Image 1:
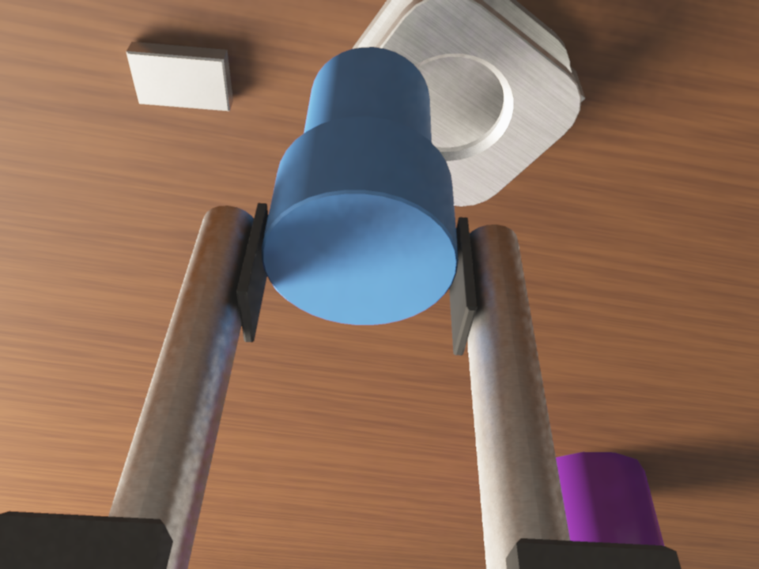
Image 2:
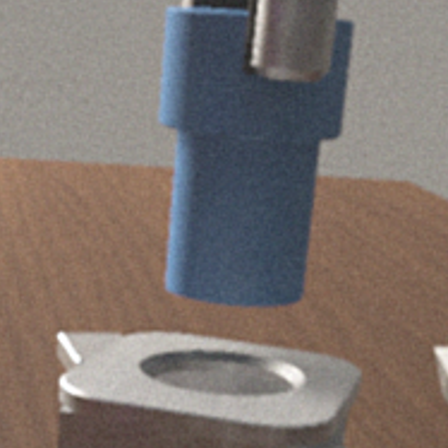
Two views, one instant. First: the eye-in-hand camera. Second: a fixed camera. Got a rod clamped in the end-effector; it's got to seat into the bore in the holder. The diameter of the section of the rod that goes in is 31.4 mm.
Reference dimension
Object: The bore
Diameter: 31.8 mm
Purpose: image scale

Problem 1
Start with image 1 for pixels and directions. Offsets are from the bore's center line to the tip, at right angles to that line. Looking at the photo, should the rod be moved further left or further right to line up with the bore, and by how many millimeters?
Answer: Further right, 22.0 mm

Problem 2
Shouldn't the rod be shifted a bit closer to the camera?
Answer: No

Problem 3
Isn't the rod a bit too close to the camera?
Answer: Yes

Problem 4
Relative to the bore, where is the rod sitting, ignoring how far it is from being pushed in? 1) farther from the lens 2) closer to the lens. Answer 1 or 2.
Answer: 2
